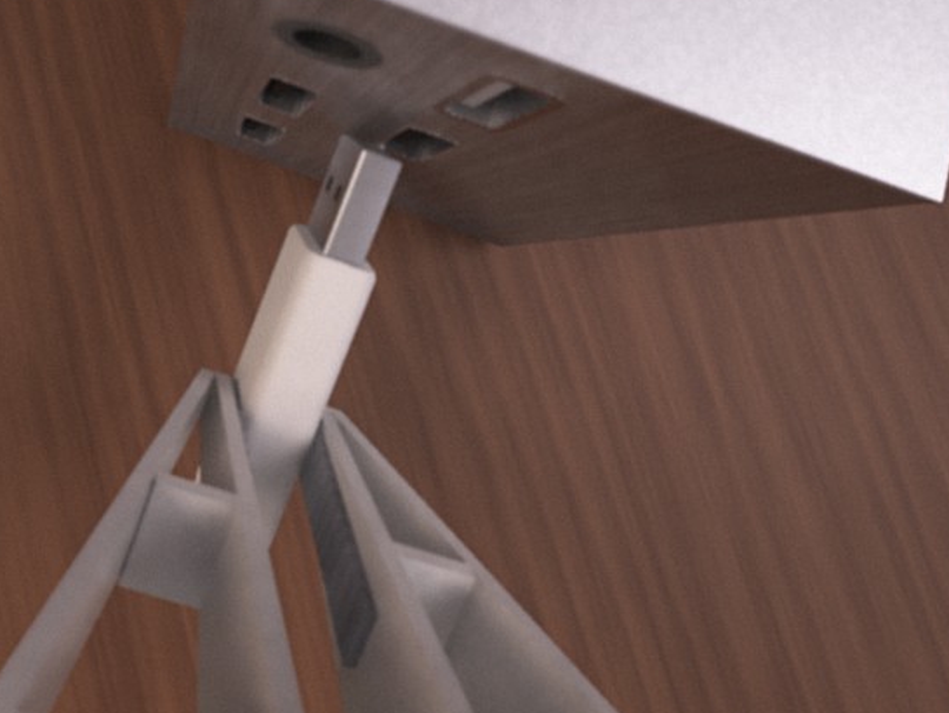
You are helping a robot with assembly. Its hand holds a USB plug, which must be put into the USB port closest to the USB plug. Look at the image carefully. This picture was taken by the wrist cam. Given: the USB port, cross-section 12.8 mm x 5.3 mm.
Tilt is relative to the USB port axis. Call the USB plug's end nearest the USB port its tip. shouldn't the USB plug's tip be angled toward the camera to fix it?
no
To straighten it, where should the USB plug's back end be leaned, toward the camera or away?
It should be leaned toward the camera.
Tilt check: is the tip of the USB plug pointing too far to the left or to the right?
right
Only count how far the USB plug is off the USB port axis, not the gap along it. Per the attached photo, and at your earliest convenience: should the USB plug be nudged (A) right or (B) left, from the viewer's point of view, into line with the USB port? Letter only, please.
A
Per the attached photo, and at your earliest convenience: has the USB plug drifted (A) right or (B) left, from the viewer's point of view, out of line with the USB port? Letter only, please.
B
